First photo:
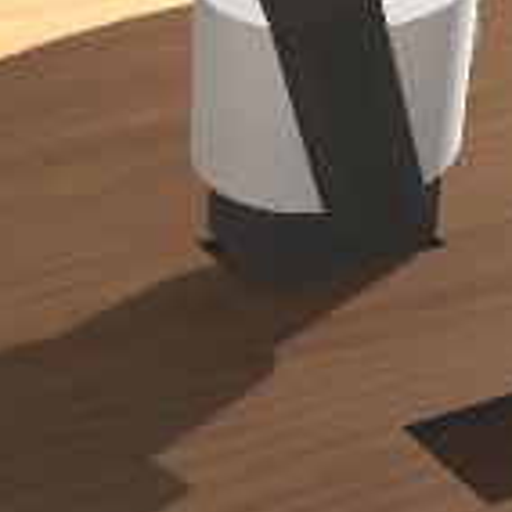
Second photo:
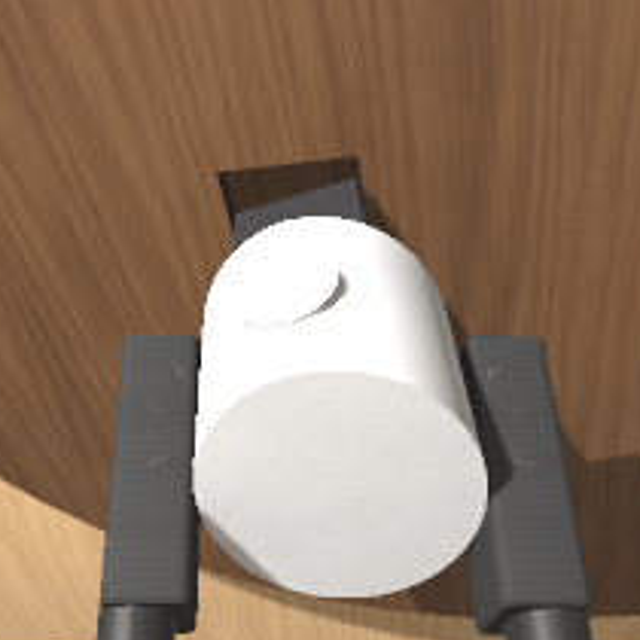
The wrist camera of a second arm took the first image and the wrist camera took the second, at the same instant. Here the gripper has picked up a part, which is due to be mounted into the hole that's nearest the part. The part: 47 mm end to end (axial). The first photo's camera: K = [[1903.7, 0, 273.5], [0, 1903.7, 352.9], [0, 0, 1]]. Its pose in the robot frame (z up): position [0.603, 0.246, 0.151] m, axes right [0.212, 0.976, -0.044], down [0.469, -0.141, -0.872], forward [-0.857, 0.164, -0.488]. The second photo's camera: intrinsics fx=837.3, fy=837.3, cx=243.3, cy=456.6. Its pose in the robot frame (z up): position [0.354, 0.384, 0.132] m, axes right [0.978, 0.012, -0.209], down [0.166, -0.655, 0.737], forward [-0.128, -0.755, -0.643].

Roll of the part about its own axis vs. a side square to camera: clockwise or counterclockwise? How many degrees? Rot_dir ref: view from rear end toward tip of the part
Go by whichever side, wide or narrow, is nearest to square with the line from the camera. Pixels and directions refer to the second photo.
Counterclockwise, 10.8°
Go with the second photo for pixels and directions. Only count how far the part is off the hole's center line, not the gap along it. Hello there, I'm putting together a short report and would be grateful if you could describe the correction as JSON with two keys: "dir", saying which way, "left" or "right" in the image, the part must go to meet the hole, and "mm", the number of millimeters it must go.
{"dir": "left", "mm": 2.9}
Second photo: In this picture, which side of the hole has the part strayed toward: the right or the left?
It has strayed toward the right.
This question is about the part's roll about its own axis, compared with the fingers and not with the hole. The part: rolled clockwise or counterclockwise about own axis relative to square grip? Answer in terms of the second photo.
Counterclockwise
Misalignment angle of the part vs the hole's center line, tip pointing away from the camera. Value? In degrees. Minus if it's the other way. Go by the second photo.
3.8
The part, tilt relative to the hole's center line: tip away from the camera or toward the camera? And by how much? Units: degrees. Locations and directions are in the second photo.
Away, 3.8°
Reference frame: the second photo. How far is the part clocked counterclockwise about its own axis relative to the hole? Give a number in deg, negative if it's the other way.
5.6
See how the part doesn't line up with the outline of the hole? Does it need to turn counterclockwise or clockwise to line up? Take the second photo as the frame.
clockwise
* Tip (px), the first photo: (321, 238)
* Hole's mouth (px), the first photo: (321, 243)
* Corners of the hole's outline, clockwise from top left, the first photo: (196, 242), (380, 196), (447, 244), (256, 296)
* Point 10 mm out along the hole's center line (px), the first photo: (319, 185)
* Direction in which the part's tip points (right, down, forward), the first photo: [-0.04, 0.77, 0.64]
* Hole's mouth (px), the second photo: (305, 259)
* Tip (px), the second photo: (320, 273)
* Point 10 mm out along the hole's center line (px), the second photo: (294, 298)
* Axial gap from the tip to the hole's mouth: 2.3 mm
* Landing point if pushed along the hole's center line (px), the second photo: (322, 265)
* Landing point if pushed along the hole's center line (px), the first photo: (321, 251)
